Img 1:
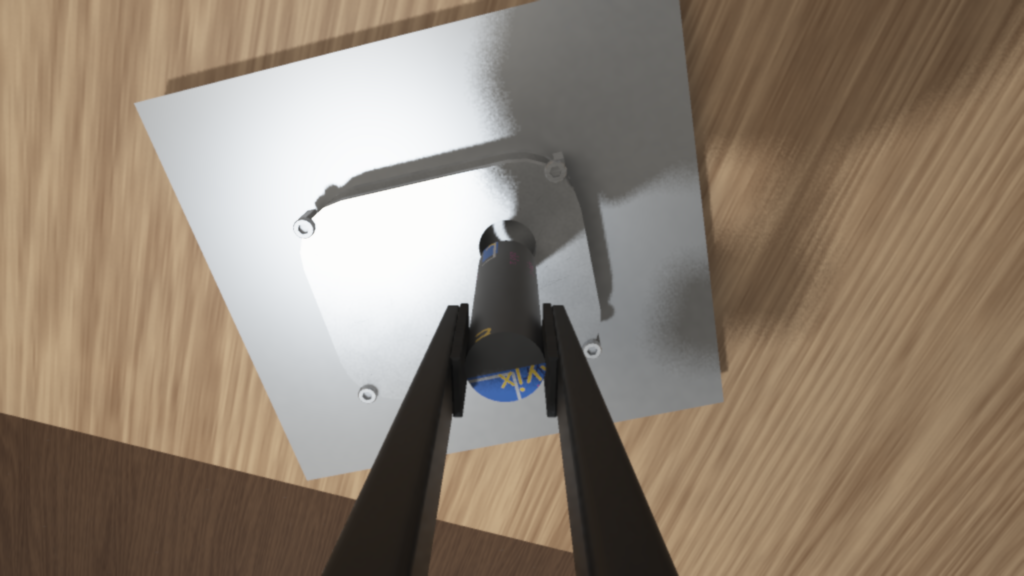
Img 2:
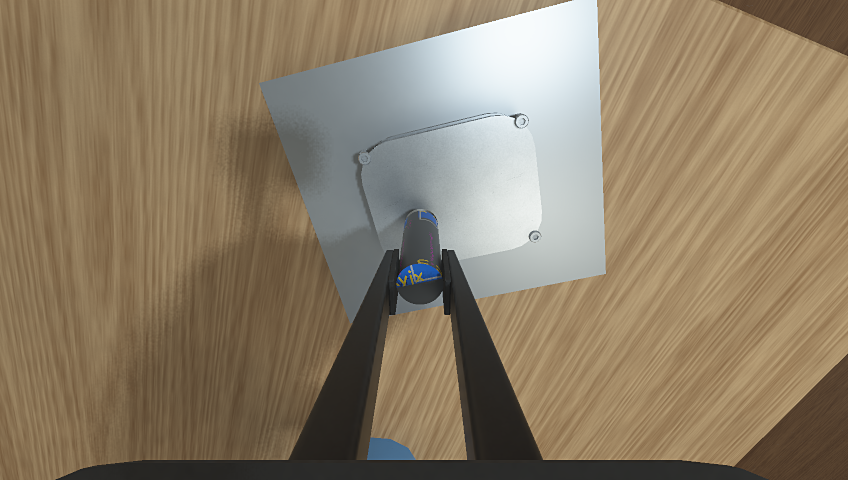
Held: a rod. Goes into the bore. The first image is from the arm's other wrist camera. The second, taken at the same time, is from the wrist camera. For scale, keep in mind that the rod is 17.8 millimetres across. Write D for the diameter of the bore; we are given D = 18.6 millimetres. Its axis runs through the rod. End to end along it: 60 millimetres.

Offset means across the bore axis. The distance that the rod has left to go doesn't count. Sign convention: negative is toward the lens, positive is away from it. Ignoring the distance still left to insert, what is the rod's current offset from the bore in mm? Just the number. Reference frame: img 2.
-3
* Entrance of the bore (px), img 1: [507, 247]
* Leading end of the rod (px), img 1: [507, 267]
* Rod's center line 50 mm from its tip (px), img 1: [505, 346]
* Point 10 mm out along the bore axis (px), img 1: [507, 258]
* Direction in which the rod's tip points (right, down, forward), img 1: [0.00, -0.40, 0.92]
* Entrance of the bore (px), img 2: [421, 224]
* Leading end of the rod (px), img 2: [421, 226]
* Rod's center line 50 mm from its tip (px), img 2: [420, 272]
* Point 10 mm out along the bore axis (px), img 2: [421, 231]
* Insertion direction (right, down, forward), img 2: [0.00, -0.40, 0.92]
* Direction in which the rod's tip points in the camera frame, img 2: [0.00, -0.40, 0.92]
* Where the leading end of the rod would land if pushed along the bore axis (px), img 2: [421, 219]
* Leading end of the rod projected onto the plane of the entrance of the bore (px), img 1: [507, 255]
